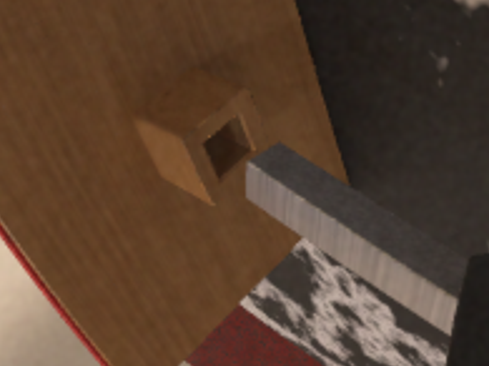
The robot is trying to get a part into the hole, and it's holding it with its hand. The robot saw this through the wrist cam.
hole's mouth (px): [230, 147]
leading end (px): [263, 170]
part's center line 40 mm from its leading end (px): [417, 271]
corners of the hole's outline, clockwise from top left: [205, 144], [239, 114], [253, 150], [221, 179]
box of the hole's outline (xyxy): [205, 114, 253, 179]
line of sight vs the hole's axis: 44°
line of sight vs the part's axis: 59°
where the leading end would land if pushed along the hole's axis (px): [189, 134]

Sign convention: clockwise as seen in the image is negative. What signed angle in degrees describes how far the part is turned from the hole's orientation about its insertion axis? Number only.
-14

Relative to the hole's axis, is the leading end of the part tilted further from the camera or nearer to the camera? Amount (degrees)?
nearer, 11°

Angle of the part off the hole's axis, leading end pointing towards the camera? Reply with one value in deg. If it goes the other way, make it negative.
11

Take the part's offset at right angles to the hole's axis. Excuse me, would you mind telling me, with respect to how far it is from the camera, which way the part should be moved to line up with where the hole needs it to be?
Farther from the camera

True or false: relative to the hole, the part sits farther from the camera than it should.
False

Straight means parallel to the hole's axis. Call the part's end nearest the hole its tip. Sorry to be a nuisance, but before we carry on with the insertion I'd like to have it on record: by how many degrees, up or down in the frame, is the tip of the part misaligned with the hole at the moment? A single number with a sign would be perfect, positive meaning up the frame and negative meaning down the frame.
+7°
